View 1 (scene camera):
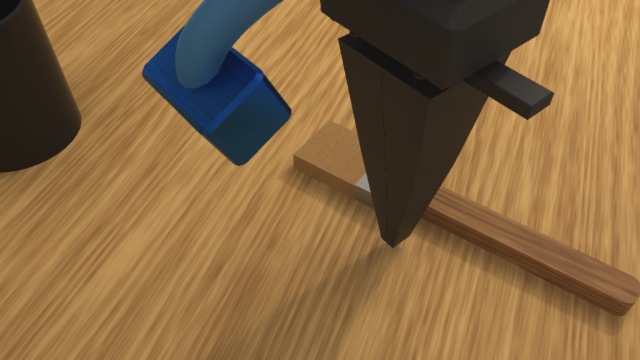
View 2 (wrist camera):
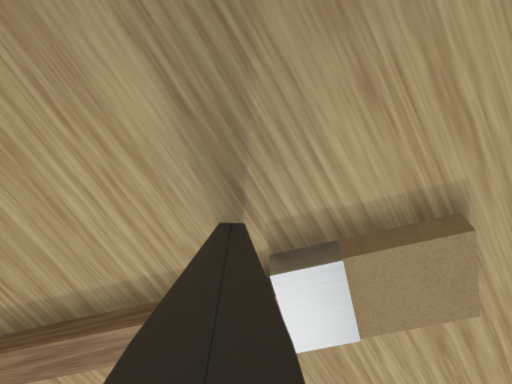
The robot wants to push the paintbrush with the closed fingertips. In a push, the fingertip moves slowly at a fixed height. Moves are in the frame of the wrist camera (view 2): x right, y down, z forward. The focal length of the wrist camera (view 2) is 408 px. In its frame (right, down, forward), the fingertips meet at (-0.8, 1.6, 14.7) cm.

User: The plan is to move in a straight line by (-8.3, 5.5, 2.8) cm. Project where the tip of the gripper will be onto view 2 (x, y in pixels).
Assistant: (41, 357)

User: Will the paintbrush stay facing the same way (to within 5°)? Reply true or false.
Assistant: false
